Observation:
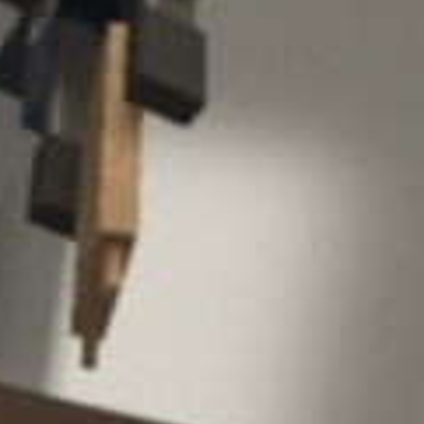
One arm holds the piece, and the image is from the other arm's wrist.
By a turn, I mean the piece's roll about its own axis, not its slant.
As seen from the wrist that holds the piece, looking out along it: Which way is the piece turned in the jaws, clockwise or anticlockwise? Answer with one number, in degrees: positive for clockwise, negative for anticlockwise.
19.7
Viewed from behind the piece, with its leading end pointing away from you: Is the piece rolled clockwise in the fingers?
Yes
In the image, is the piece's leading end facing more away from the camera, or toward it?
Toward
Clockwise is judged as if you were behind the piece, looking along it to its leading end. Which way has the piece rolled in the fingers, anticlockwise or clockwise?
Clockwise
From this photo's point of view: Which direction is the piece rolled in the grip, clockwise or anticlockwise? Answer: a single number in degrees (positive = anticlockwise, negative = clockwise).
19.7
